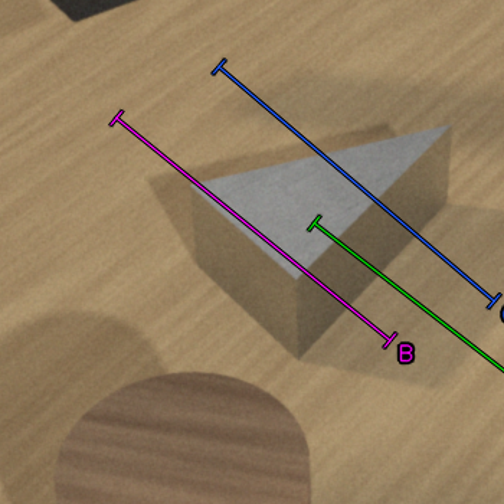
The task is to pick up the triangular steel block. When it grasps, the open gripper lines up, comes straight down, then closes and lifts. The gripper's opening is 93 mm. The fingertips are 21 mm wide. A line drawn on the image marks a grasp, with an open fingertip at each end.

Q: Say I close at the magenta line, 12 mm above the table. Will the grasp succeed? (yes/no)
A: yes
